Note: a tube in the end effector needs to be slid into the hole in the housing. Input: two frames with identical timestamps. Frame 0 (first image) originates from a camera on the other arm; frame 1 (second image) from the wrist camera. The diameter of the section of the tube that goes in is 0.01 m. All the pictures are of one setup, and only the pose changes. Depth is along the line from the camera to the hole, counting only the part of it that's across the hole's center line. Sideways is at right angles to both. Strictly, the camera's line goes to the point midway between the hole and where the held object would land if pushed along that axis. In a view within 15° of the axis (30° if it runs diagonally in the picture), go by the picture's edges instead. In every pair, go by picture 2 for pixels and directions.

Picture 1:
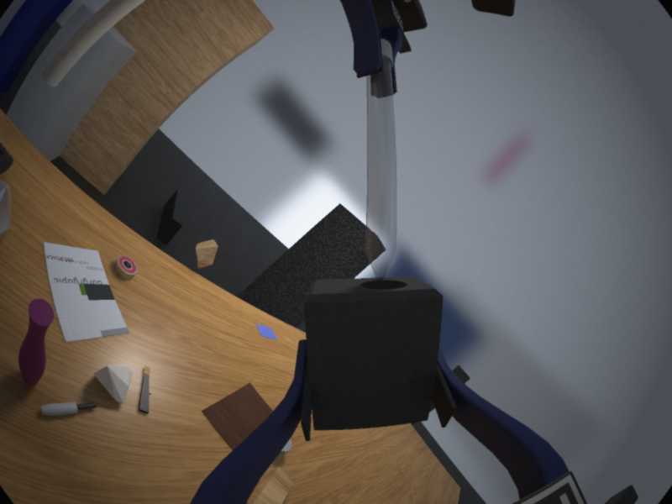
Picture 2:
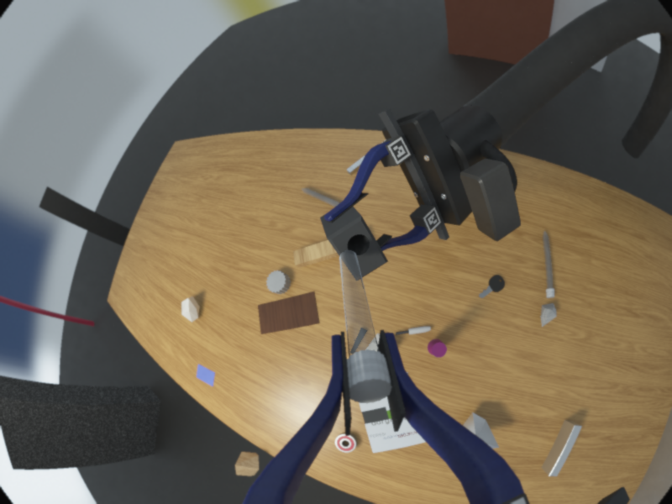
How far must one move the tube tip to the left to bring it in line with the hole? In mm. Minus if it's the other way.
-8
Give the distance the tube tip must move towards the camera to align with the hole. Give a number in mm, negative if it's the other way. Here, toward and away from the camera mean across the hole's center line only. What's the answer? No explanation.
0
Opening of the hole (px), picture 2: (358, 245)

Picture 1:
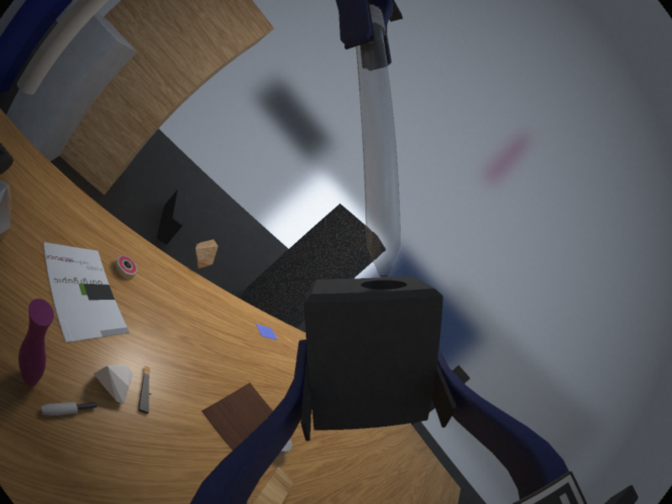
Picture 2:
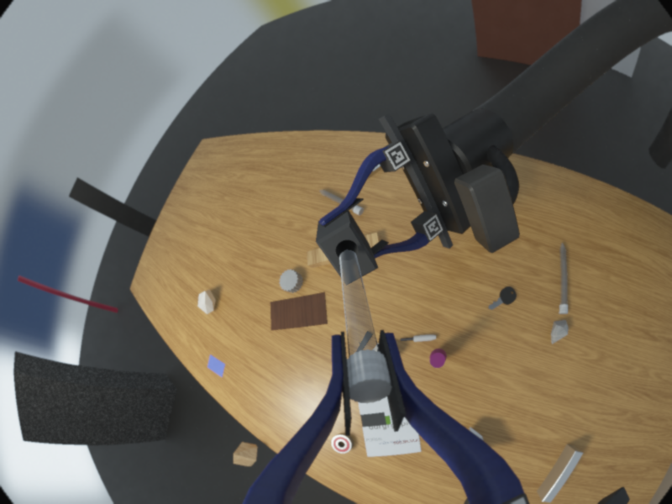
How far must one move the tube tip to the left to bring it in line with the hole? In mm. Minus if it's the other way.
0
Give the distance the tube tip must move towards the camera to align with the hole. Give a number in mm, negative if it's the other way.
0
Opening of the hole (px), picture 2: (346, 250)
